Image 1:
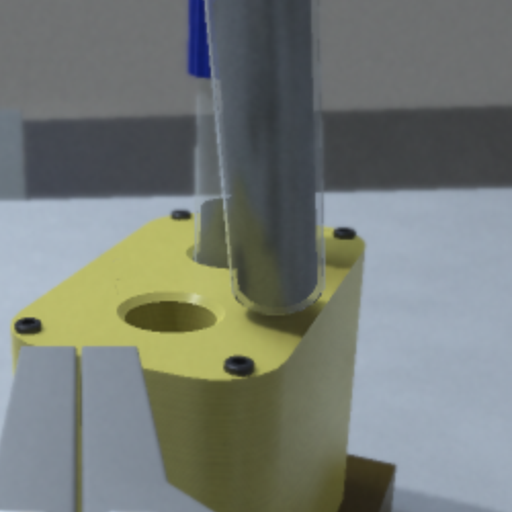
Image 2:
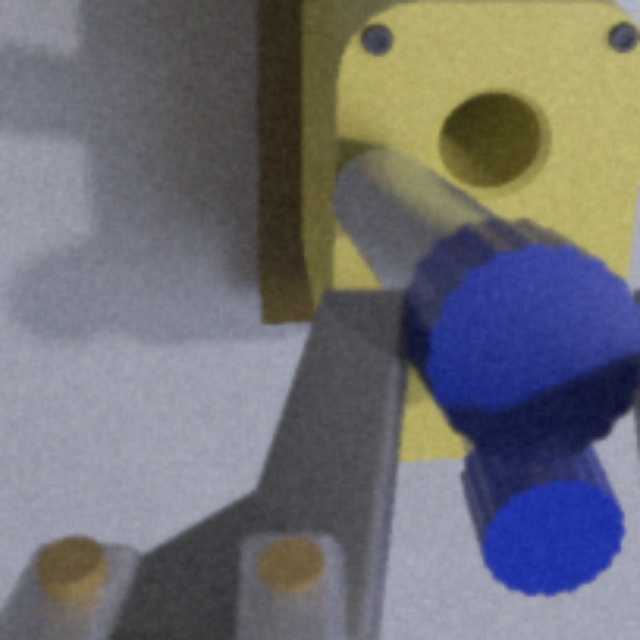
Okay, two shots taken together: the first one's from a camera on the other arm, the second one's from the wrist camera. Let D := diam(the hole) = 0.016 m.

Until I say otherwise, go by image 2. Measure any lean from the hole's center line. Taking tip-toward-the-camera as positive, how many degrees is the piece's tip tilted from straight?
-16.5 degrees
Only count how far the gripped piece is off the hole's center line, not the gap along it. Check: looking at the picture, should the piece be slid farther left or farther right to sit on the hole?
Farther right
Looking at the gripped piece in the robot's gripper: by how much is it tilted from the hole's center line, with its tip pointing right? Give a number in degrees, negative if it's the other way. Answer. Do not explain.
-7.0
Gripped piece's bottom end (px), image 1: (277, 289)
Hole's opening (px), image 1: (170, 311)
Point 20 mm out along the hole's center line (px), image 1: (171, 200)
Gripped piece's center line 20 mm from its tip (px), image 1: (272, 189)
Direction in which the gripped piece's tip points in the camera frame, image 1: [0.19, 0.79, 0.59]
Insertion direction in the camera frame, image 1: [0.04, 0.93, 0.36]
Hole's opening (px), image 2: (491, 144)
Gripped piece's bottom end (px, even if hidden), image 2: (383, 198)
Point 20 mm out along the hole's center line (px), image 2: (520, 203)
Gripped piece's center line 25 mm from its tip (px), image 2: (411, 226)
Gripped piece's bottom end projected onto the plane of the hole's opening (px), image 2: (380, 186)
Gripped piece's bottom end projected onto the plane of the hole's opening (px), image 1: (276, 313)
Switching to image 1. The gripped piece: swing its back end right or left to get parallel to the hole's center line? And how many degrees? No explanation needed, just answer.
Right, 5.8°
